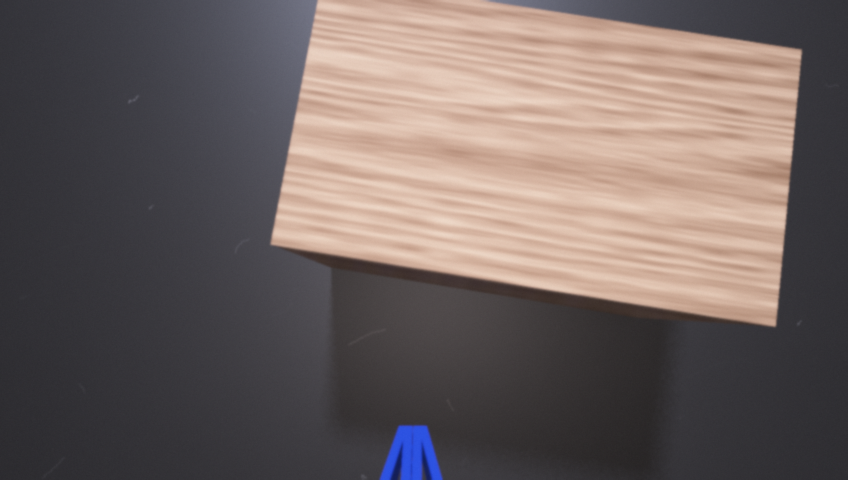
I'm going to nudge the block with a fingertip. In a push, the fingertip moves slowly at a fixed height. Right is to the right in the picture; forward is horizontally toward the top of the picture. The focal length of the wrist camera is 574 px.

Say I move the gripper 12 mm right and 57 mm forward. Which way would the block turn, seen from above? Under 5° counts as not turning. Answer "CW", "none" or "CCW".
CW
